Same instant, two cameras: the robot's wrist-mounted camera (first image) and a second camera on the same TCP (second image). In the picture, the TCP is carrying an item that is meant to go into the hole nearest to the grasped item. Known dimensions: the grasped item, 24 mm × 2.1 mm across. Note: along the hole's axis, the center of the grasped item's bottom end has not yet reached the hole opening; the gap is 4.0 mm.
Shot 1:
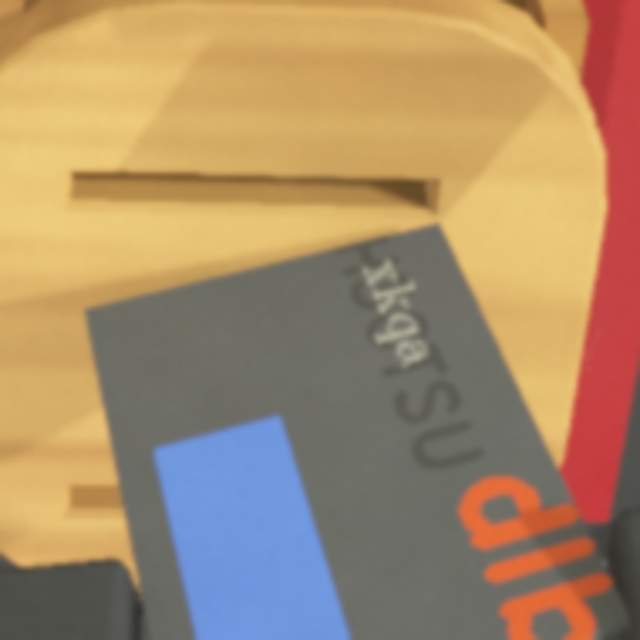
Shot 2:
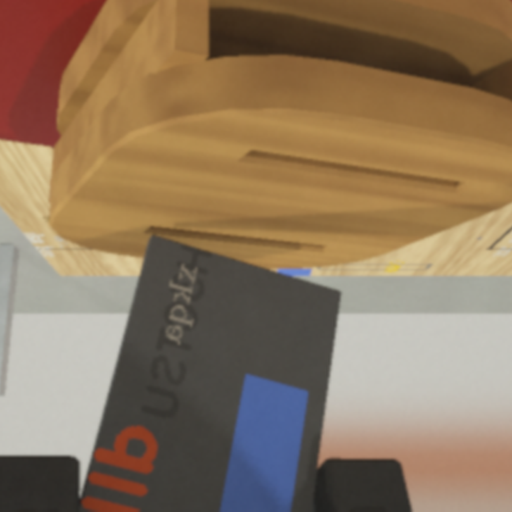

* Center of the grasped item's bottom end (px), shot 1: (267, 274)
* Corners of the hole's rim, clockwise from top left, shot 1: (69, 175), (433, 184), (429, 213), (69, 205)
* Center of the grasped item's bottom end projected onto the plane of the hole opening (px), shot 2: (245, 232)
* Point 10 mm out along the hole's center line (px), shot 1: (251, 295)
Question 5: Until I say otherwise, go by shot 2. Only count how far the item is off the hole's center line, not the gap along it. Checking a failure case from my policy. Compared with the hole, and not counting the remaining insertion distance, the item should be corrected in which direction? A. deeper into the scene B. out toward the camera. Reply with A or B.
A
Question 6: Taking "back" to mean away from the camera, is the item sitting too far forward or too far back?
too far forward
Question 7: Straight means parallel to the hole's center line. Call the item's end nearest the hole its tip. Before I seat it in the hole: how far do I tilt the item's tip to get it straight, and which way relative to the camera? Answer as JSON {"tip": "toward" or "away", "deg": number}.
{"tip": "toward", "deg": 7.7}
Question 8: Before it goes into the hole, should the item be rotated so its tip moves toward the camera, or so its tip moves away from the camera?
It should be rotated so its tip moves toward the camera.
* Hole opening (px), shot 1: (252, 194)
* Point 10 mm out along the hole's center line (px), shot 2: (243, 321)
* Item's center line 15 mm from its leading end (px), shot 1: (326, 448)
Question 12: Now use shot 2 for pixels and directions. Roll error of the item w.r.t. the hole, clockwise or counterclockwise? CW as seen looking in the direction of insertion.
Counterclockwise
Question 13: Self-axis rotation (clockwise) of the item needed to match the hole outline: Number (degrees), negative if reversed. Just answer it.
7.5
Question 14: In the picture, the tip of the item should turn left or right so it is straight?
left
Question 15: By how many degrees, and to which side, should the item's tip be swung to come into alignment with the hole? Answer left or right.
11.2 degrees, left
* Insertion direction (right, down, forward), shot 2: [0.00, -0.91, 0.40]
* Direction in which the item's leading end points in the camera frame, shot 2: [0.20, -0.84, 0.51]
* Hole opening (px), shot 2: (242, 240)
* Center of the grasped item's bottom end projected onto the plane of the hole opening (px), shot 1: (266, 235)
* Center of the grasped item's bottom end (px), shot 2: (246, 264)
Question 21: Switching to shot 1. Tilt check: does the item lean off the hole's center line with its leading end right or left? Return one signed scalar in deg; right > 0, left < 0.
-13.3
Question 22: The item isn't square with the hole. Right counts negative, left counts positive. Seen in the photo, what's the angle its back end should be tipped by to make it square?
13.3°
